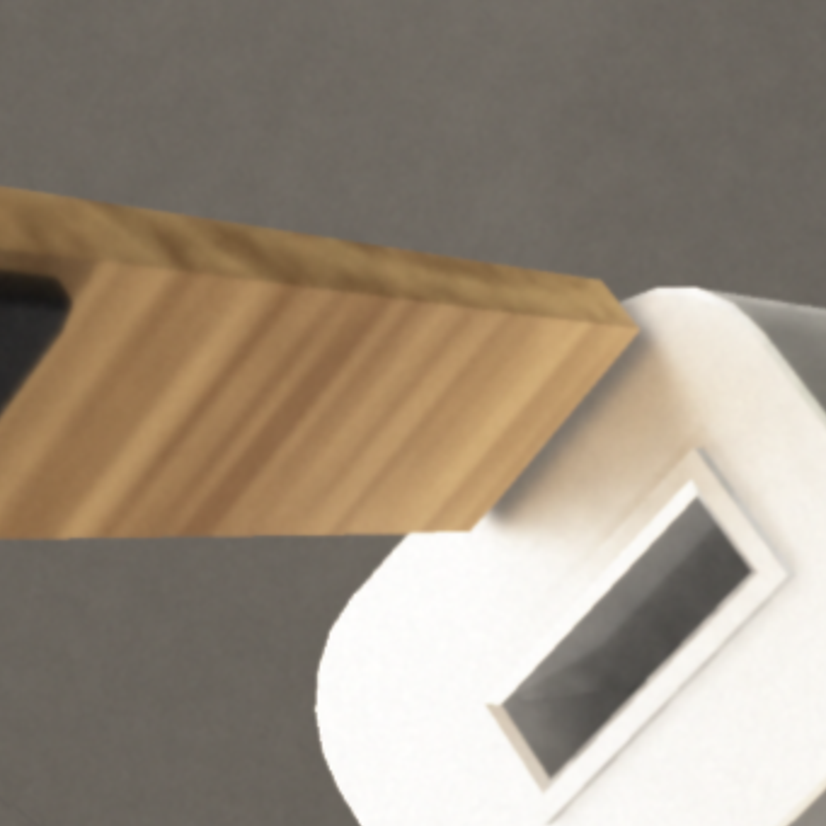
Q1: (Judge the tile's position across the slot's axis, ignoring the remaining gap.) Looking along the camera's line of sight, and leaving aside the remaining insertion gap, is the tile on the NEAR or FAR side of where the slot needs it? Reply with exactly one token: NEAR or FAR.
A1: FAR
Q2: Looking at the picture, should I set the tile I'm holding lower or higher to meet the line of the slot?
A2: lower
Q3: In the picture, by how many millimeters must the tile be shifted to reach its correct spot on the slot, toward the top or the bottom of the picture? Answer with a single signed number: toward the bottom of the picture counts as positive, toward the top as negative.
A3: +15.8 mm
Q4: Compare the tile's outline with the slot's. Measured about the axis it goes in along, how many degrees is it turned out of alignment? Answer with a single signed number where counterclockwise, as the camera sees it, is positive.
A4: +2 degrees
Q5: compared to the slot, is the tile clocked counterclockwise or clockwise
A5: counterclockwise
